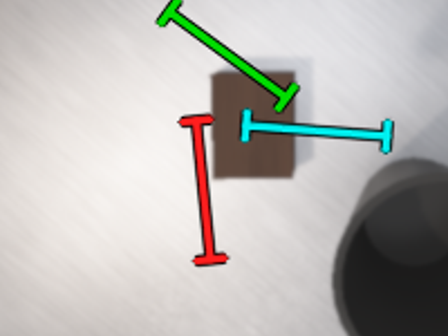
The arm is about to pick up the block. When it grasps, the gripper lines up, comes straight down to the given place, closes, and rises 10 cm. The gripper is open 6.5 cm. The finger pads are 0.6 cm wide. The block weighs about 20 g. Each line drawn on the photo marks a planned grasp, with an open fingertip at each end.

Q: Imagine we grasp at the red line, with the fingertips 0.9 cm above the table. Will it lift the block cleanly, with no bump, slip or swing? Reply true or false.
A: false
